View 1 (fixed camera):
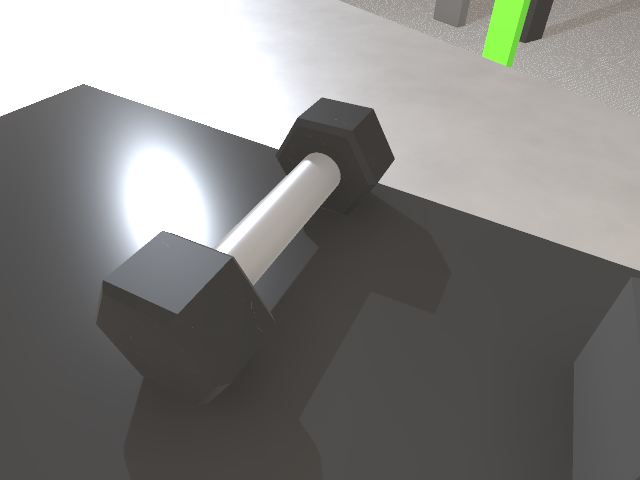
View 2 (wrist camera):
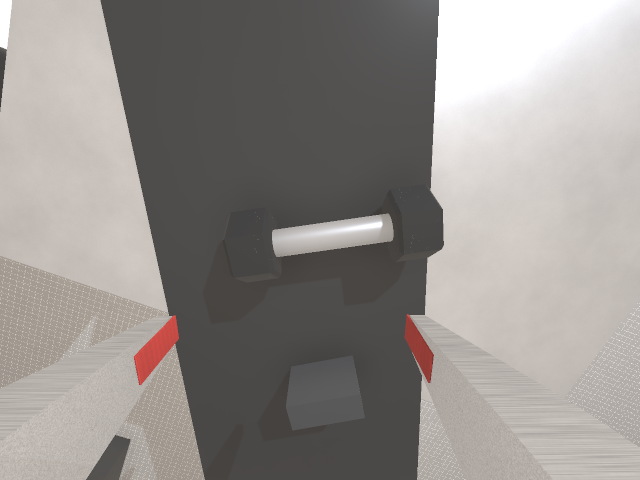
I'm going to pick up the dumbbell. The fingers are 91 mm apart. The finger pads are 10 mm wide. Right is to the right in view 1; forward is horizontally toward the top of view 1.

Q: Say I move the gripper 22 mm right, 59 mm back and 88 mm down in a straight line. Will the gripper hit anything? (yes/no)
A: no
